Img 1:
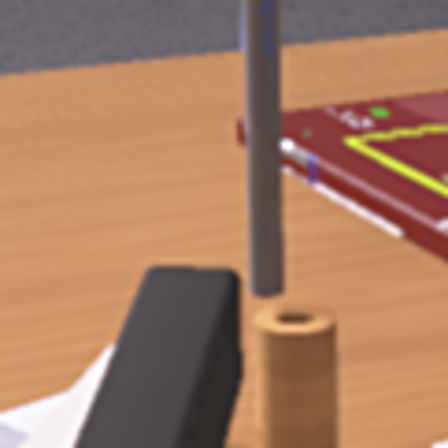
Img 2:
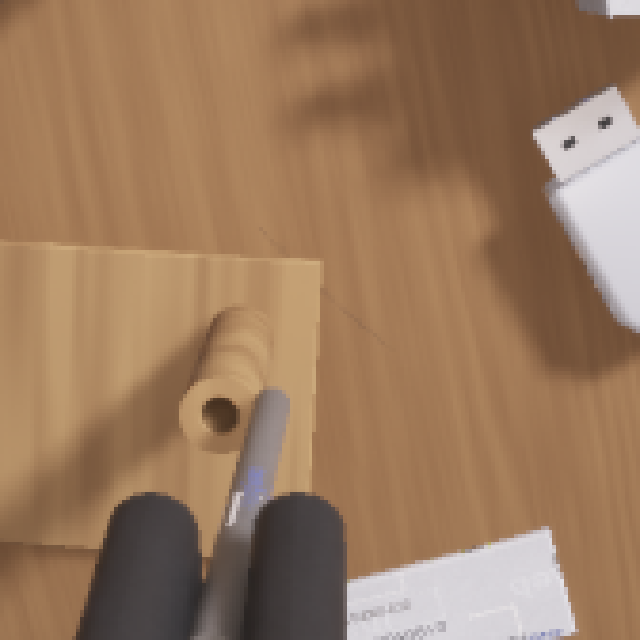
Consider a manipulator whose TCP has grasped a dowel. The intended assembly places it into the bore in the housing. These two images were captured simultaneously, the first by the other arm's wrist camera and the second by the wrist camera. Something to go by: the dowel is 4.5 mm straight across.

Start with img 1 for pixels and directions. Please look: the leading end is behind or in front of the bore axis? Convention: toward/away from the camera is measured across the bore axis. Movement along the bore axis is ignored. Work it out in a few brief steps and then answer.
Img 1: leading end at (267, 291), bore at (295, 317)
Img 2: leading end at (272, 404), bore at (219, 416)
Let g be the gap along the axis, d the offset away from img 1's camera, and s the offset to the right in img 1
s ≈ -3.4 mm
In img 1 it looks 3.3 mm out along the axis: 0.94 g + 0.34 d = 3.3
In img 2 it looks 5.9 mm across the axis (right is positive): 1.0 d + 0.05 s = 5.9
Solving: g = 1.3 mm, d = 6.1 mm
Answer: Behind

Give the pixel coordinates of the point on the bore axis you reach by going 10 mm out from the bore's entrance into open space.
(293, 238)

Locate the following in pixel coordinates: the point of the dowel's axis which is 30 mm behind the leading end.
(262, 51)

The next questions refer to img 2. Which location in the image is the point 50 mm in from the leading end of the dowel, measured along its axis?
(235, 558)

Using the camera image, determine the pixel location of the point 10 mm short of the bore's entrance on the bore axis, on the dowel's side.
(213, 440)

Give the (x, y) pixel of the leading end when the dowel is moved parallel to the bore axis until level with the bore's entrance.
(272, 401)

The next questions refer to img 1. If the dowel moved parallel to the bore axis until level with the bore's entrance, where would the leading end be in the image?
(267, 301)

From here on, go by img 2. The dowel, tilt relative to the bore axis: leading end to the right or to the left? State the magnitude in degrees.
Right, 1°
